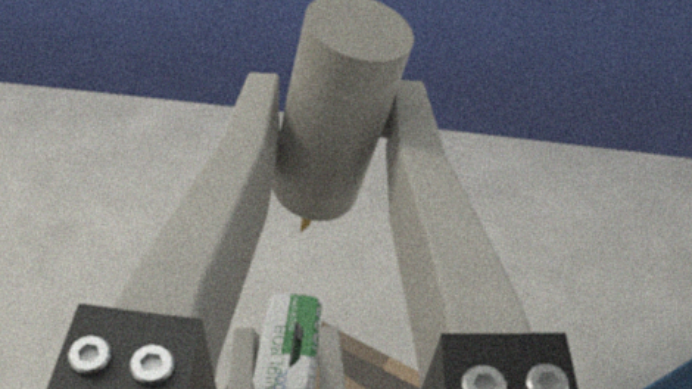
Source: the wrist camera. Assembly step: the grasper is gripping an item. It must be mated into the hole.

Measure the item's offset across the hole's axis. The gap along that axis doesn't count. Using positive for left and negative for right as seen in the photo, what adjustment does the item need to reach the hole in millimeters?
+2.1 mm
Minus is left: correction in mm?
-2.1 mm
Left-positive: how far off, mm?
-2.1 mm
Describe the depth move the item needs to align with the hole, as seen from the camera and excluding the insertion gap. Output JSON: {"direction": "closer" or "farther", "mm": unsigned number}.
{"direction": "closer", "mm": 0.9}
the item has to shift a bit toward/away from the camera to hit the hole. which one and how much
toward, 0.9 mm
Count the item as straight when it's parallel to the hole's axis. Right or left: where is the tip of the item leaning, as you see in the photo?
left
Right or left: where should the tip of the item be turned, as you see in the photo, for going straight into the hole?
right
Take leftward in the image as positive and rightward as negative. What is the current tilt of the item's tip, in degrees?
10°
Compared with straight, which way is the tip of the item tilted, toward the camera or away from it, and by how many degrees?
Away from the camera, 4°
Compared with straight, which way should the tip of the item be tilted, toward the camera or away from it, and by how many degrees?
Toward the camera, 4°
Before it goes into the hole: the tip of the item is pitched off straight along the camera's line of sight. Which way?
Away from the lens
